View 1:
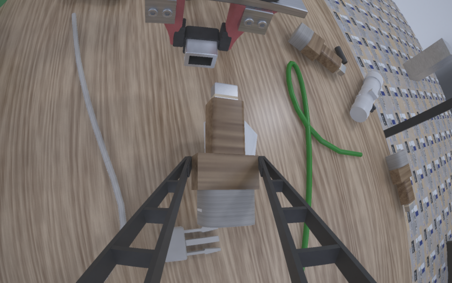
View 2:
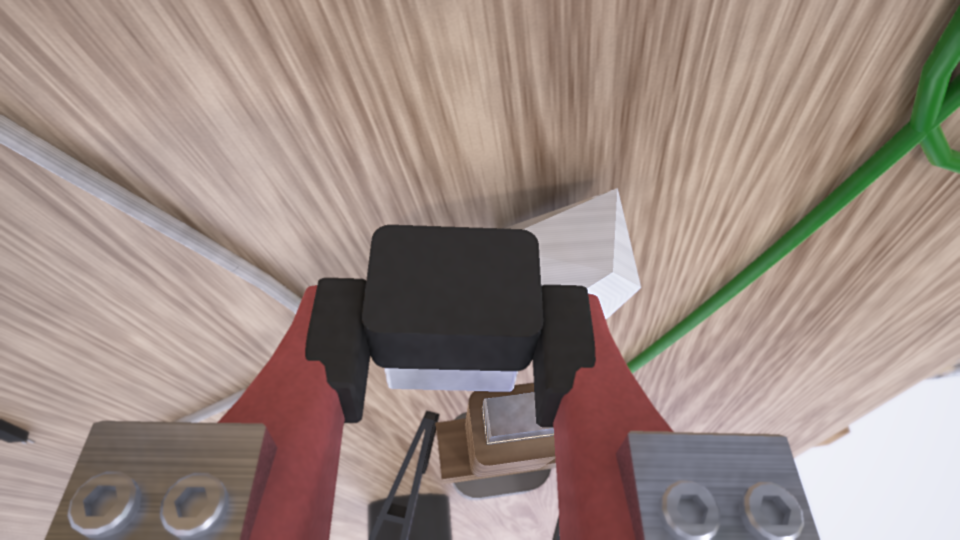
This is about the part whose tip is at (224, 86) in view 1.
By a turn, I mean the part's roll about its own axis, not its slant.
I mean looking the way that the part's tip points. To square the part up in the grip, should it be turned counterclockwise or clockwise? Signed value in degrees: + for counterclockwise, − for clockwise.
21
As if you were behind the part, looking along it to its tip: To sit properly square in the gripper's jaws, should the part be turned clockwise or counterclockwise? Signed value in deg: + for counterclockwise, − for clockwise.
21
